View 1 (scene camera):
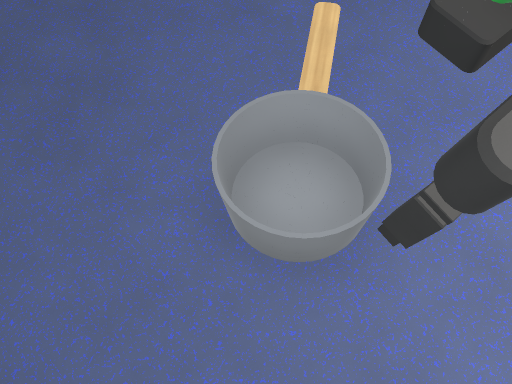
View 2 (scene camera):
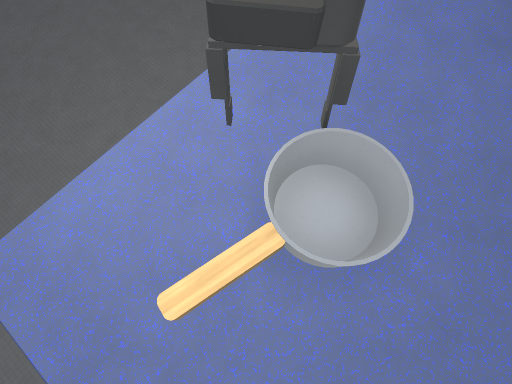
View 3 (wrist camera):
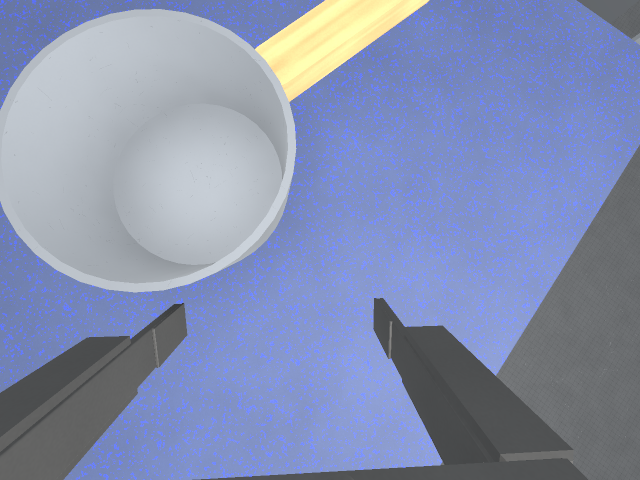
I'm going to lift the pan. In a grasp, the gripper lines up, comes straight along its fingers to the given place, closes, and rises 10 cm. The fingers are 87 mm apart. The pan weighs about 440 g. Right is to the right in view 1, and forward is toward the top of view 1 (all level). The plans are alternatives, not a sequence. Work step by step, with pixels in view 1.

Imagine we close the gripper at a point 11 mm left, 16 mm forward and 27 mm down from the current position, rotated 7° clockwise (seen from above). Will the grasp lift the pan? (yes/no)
Open fingertips: (358, 226) and (443, 168)
Their height above the table: 10 mm
Way in: a finger hits the pan at (374, 209).
Answer: no

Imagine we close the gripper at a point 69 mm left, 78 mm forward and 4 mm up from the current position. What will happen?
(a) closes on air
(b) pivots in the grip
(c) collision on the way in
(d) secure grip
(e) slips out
Open fingertips: (282, 137) and (362, 78)
Their height above the table: 41 mm
Way in: clear.
The fingers overlap it by 16 mm from their tips.
Width at the pads: 18 mm
Once gripped, the pads press on it about 20° from head-on.
Weight: about 440 g
Center of mass: (299, 174)
That's more twist than the pads can resist.
Answer: b
